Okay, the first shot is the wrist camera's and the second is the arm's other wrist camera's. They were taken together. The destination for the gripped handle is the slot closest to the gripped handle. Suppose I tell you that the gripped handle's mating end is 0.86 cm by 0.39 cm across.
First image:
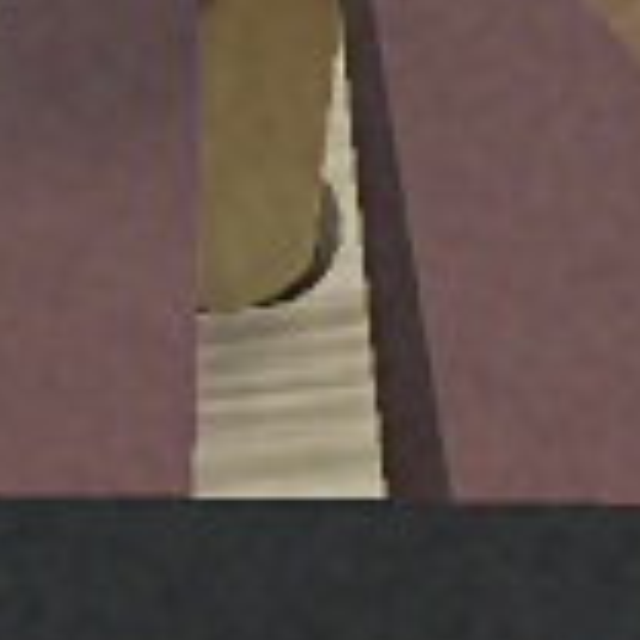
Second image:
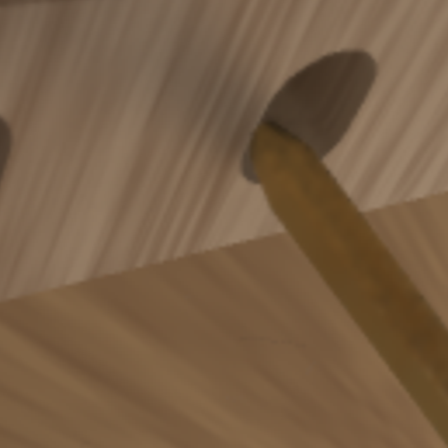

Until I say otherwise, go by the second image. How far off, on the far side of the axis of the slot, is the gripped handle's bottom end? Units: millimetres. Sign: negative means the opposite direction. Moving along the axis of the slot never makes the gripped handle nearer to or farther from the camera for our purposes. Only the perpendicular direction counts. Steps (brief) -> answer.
The second image: leading end at (262, 141), slot at (308, 119)
The first image: leading end at (247, 288), slot at (218, 227)
Let g be the gap along the axis, d the offset away from the second image's camera, and s the offset to the right in the second image
s ≈ -4.1 mm
In the second image it looks -0.7 mm out along the axis: 0.89 g + 0.45 d + 0.01 s = -0.7
In the first image it looks 2.0 mm across the axis (right is positive): 0.61 d - 0.79 s = 2.0
Solving: g = 0.3 mm, d = -2.0 mm
Answer: -2.0
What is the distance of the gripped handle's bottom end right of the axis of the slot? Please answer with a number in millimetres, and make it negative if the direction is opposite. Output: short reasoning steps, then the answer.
Leading end at (262, 141), slot at (308, 119)
Gap along the axis ≈ 0.2 mm
Pushed straight in, it lands at (261, 139)
Its miss has a component of 49.8 px left
Scale that way ≈ 12.18 px/mm
Offset = 49.8 / 12.18 = 4.1 mm
Answer: -4.1
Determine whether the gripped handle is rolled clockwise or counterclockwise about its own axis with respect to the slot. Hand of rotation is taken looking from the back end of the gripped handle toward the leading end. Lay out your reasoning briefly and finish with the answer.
Across its leading end, its midline runs from (250, 146) to (275, 135)
Matched to the slot, that would run from (251, 143) to (273, 138)
So it's rolled about 21° counterclockwise
Answer: counterclockwise
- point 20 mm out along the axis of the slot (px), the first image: (223, 112)
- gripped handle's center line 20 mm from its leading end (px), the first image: (255, 172)
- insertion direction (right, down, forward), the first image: [0.00, 0.45, 0.90]
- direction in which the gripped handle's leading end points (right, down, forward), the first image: [0.01, 0.47, 0.89]
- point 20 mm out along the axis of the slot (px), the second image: (446, 309)
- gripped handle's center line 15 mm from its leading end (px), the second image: (369, 284)
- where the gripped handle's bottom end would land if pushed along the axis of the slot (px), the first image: (247, 289)
